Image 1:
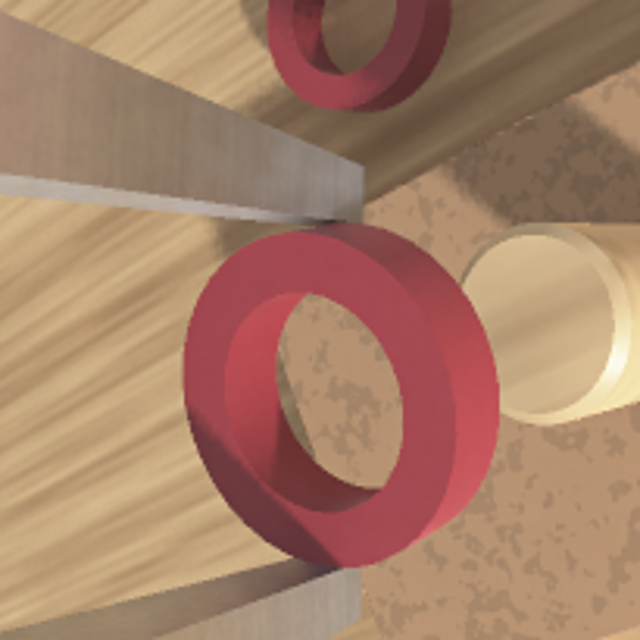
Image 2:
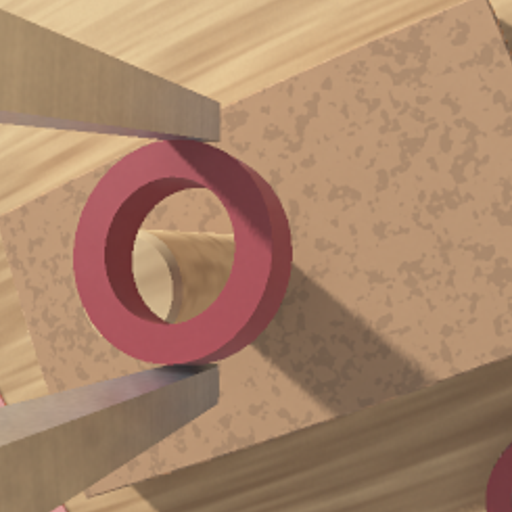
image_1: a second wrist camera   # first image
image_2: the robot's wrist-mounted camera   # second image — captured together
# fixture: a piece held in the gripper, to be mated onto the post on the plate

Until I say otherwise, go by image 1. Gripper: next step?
Tilt the piece's tail end 7° toward the top of the picture, pivoting on its leading end. Move the piece 3.1 mm toward the top of the picture and 15.6 mm nearer to the camera. Then guide it straight on.
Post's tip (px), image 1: [533, 324]
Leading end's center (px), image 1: [359, 385]
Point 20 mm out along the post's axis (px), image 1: [416, 339]
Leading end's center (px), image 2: [192, 257]
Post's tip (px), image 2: [126, 289]
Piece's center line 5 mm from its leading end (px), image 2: [177, 252]
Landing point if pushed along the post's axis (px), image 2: [212, 257]
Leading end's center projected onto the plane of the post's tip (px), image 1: [399, 378]
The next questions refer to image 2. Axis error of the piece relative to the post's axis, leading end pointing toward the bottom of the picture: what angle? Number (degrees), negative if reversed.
7
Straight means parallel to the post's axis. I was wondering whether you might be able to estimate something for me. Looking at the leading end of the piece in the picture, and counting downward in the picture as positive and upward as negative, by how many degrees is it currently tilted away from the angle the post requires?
+7°
